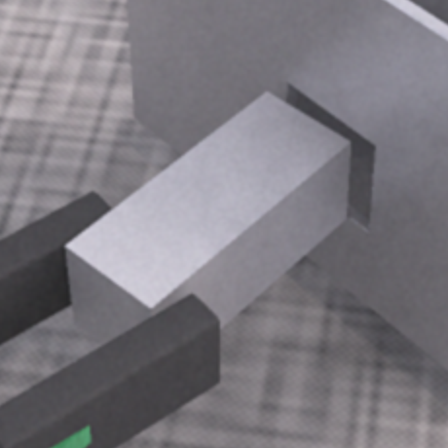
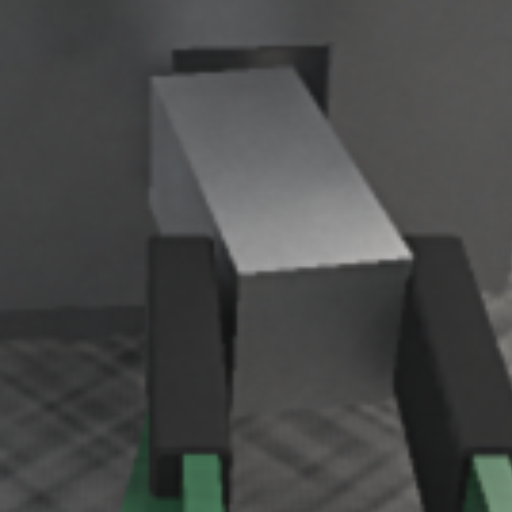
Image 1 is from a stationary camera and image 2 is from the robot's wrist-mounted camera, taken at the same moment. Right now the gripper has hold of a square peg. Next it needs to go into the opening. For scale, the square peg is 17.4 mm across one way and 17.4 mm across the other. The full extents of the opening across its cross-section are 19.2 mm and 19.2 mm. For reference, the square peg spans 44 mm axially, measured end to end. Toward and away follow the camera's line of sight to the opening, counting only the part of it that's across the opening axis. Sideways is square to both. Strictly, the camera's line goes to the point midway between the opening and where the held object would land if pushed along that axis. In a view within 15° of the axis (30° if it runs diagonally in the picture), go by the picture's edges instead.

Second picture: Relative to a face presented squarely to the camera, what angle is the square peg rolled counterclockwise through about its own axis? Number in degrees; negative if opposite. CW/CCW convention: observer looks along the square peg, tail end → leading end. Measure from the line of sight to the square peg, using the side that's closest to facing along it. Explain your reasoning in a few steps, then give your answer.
Across its leading end, its midline runs from [150, 141] to [287, 130]
Square to the camera, that would run from [156, 168] to [283, 104]
So it's rolled about 25° clockwise
Answer: -25
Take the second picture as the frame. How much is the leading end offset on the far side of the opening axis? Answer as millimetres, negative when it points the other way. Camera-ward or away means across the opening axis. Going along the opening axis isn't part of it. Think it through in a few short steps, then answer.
The second picture: leading end at [219, 136], opening at [249, 121]
The first picture: leading end at [306, 155], opening at [328, 158]
Let g be the gap along the axis, d the offset away from the second picture's camera, and s the offset to the right in the second picture
s ≈ -4.0 mm
In the second picture it looks 0.7 mm out along the axis: 0.47 g + 0.88 d + 0.02 s = 0.7
In the first picture it looks 2.7 mm out along the axis: 0.86 g + 0.32 d - 0.41 s = 2.7
Solving: g = 1.1 mm, d = 0.3 mm
Answer: 0.3
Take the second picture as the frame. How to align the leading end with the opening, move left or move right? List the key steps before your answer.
Leading end at [219, 136], opening at [249, 121]
Gap along the axis ≈ 1.1 mm
Pushed straight in, it lands at [218, 132]
Its miss has a component of 32.5 px left
Scale that way ≈ 8.09 px/mm
Offset = 32.5 / 8.09 = 4.0 mm
Answer: Right
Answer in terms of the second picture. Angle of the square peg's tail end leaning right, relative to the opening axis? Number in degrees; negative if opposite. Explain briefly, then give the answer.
Leading end at [219, 136]
30 mm back along its center line: [282, 263]
If it were straight, that would be at [254, 264]
The difference has a component of 26.9 px right
At about 9.33 px/mm, that's 26.9 / 9.33 = 2.9 mm
Its tail end leans asin(2.9 / 30) = 6° that way, so its leading end points left
Answer: 6
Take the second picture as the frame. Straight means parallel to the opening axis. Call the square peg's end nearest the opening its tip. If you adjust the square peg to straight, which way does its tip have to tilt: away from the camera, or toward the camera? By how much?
Away from the camera, 2 degrees
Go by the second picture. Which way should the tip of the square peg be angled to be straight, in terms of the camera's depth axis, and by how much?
Away from the camera, 2°
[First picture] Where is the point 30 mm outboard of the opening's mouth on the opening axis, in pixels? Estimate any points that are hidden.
[186, 252]
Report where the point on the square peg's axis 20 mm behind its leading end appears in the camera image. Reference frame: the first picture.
[223, 223]
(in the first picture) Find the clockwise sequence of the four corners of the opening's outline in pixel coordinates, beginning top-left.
[288, 83], [374, 146], [367, 231], [286, 168]
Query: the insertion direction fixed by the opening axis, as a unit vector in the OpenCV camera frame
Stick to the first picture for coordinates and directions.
[0.74, -0.43, 0.52]
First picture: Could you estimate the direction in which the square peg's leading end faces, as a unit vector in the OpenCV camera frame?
[0.66, -0.48, 0.57]
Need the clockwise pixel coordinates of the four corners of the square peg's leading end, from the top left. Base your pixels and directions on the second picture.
[151, 76], [292, 66], [283, 192], [149, 203]
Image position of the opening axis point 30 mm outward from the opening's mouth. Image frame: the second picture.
[288, 246]
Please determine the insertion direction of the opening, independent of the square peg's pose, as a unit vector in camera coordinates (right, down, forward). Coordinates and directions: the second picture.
[-0.07, -0.57, 0.82]
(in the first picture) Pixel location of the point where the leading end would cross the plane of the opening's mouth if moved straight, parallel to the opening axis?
[311, 152]
